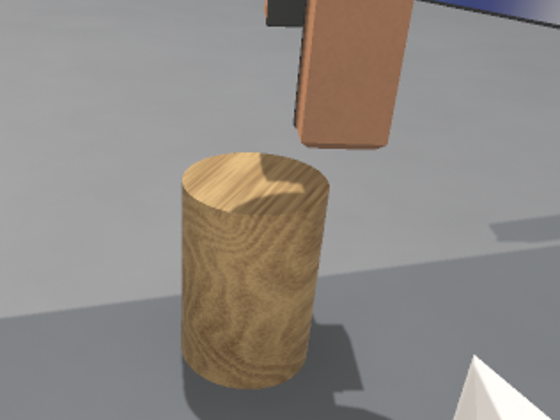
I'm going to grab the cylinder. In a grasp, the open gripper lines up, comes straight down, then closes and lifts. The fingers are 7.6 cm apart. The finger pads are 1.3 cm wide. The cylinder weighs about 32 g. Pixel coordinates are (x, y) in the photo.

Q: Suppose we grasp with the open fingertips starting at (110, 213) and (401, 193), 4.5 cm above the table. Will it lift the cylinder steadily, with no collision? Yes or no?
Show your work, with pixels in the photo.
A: Way in: clear.
The fingers overlap it by 0.7 cm from their tips.
Width at the pads: 3.6 cm
Once gripped, the pads press on it head-on.
Weight: about 32 g
Center of mass: (249, 269), 0.1 cm horizontally from the middle of where it's gripped
The pads can hold that.
Answer: Yes
